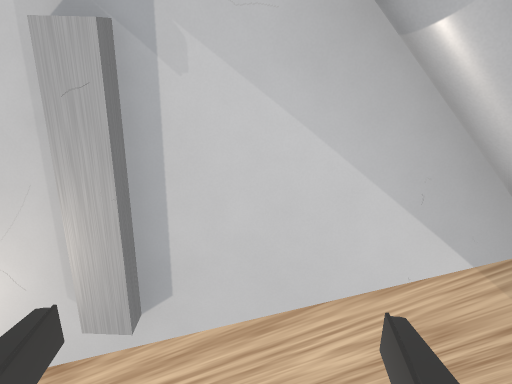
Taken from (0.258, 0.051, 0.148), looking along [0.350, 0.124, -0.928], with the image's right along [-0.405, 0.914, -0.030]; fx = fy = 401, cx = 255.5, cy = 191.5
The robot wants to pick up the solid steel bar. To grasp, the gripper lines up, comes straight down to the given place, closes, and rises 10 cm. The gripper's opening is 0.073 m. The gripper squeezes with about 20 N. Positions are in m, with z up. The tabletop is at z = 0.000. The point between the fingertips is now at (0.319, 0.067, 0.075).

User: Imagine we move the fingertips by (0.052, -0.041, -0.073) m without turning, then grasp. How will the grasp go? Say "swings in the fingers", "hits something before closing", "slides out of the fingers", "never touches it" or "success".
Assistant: success
